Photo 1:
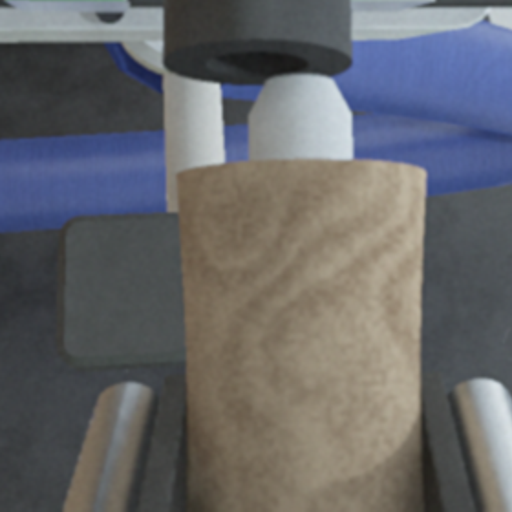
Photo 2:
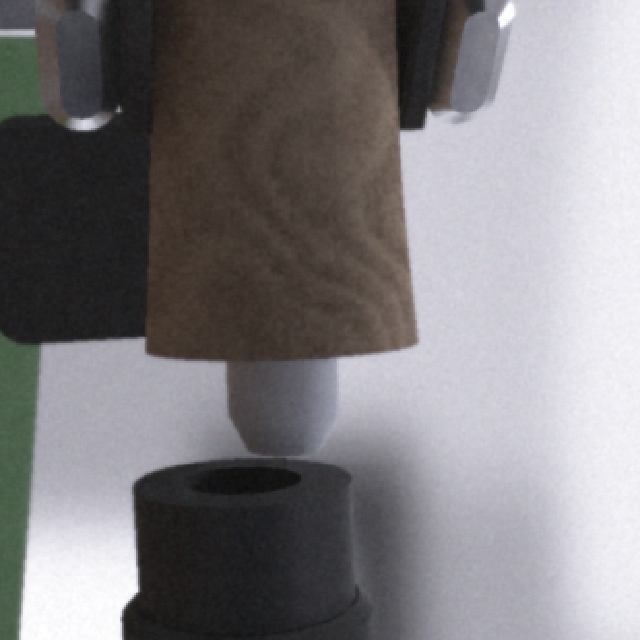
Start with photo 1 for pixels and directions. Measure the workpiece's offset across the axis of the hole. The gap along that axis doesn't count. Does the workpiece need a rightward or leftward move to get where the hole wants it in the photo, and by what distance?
Leftward, 3.9 mm
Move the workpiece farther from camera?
Yes
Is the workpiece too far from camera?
No
